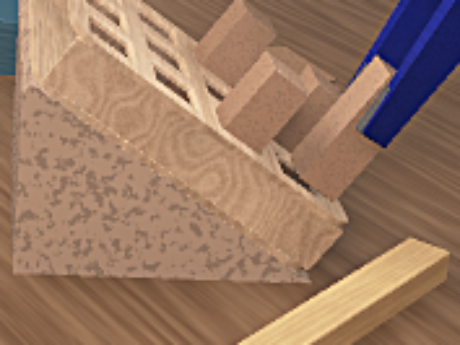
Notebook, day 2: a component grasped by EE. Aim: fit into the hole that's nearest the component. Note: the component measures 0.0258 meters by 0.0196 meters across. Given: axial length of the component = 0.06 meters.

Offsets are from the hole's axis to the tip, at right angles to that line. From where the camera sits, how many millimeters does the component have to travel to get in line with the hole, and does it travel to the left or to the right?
5 mm, to the left
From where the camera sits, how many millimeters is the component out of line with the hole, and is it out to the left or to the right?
5 mm, to the right
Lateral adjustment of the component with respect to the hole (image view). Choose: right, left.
Left
